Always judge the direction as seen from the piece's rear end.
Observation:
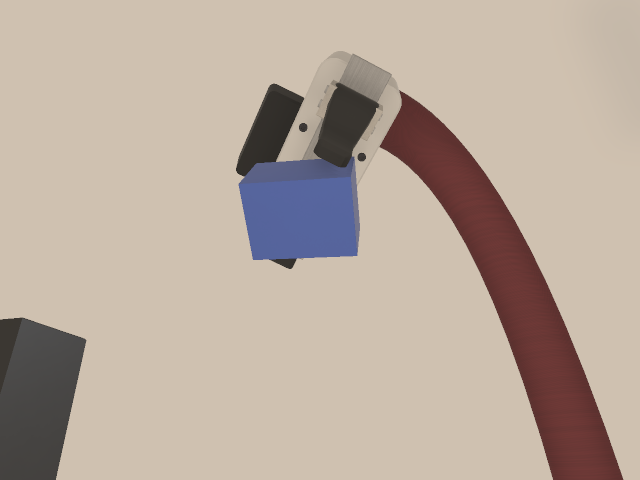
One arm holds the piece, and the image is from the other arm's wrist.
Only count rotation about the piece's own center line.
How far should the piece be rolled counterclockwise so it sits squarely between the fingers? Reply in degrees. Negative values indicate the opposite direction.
32
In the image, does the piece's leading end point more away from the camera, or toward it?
Toward
